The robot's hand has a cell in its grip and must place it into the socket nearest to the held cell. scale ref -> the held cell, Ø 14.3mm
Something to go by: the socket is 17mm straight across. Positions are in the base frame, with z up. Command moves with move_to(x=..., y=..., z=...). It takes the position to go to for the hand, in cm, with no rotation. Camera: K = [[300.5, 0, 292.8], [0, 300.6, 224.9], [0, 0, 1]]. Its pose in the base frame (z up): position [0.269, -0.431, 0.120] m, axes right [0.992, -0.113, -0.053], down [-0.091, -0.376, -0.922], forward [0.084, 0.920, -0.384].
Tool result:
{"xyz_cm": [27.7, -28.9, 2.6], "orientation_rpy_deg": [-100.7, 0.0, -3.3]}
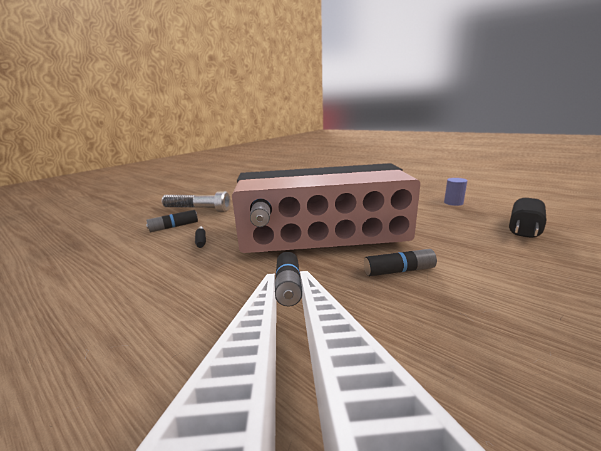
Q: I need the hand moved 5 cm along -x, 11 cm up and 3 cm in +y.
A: move_to(x=22.7, y=-25.9, z=13.6)
